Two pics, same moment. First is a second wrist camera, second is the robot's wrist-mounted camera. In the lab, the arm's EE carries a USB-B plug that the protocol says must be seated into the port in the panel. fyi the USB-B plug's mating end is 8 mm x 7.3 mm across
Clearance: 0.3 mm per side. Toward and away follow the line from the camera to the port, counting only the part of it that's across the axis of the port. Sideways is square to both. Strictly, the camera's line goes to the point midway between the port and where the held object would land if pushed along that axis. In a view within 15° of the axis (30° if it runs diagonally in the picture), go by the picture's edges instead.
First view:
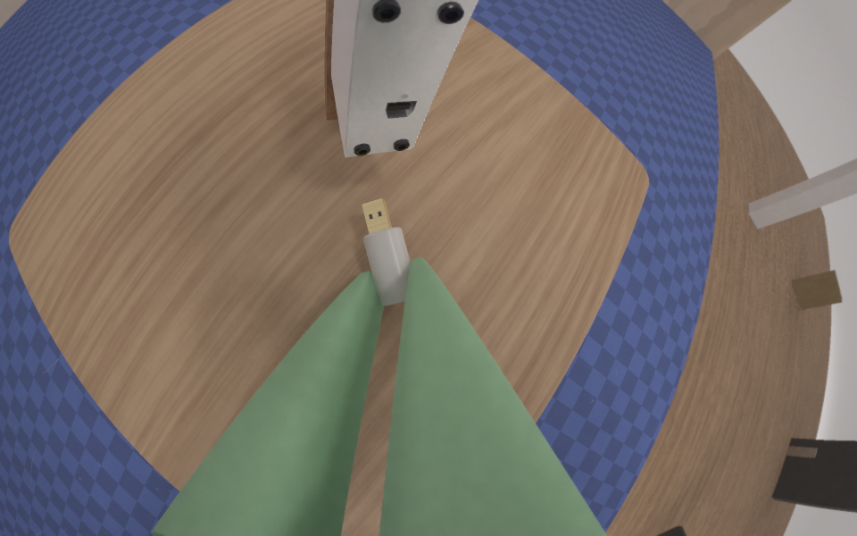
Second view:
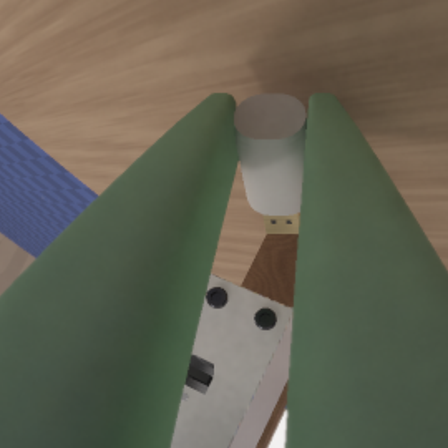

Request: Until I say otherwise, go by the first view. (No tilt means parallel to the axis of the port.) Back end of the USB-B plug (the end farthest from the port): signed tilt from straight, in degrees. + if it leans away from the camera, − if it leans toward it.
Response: 8.3°

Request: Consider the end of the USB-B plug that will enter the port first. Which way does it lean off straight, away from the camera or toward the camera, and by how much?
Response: Toward the camera, 8.3°

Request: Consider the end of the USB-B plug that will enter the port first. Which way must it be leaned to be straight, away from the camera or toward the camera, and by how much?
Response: Away from the camera, 8.3°

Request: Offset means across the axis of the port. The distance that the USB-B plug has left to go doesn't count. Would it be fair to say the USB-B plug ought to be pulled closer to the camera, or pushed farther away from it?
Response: pulled

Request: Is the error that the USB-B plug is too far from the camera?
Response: Yes

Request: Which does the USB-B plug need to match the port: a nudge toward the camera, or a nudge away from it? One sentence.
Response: It needs a nudge toward the camera.

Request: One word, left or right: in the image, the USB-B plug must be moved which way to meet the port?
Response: right

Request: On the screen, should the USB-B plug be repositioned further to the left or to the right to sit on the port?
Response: It should be repositioned further to the right.

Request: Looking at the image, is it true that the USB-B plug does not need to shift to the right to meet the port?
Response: No
